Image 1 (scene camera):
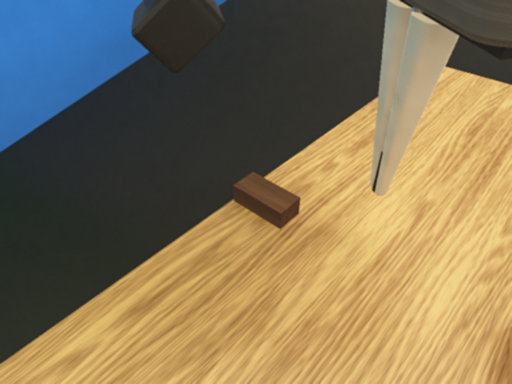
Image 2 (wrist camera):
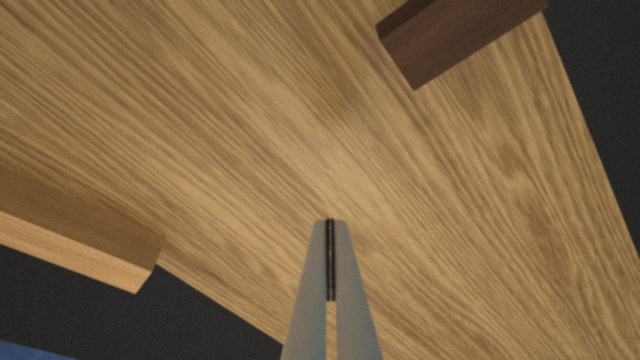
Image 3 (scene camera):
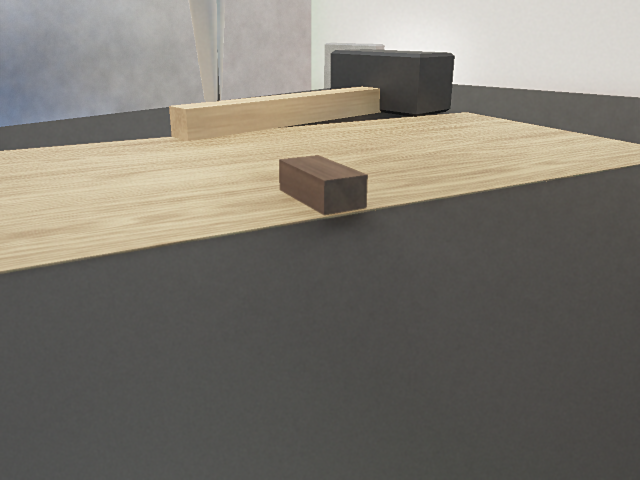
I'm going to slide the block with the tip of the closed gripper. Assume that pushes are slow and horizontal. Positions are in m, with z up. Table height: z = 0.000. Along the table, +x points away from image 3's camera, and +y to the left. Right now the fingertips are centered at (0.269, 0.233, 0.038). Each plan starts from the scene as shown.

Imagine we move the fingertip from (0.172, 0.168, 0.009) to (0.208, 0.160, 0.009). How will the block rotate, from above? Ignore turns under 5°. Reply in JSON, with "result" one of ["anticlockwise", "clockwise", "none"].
{"result": "anticlockwise"}

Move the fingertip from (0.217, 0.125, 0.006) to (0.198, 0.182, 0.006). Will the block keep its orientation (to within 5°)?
No

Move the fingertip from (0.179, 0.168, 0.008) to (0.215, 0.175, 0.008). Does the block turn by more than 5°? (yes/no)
no

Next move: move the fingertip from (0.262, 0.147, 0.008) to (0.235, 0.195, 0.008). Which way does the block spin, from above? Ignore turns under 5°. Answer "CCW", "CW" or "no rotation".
CCW

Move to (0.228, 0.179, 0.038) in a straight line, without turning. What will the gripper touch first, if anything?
Nothing

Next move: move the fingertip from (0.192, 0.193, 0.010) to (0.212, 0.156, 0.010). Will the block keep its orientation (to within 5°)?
No.

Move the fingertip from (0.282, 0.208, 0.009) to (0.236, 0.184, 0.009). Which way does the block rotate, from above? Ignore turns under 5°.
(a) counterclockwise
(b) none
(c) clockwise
b

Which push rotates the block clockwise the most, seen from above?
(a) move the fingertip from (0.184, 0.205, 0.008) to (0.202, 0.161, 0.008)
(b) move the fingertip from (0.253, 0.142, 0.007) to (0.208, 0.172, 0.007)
(b)

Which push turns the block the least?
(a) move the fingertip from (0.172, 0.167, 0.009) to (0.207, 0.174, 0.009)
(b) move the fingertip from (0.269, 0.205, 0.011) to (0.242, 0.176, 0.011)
(a)

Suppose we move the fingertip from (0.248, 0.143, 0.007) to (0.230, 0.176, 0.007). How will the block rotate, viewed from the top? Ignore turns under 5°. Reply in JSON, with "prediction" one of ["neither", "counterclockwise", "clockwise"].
{"prediction": "counterclockwise"}

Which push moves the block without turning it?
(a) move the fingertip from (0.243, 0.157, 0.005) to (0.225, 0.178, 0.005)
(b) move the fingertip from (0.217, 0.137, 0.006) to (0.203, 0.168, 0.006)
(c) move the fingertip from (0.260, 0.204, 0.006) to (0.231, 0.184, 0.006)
(c)
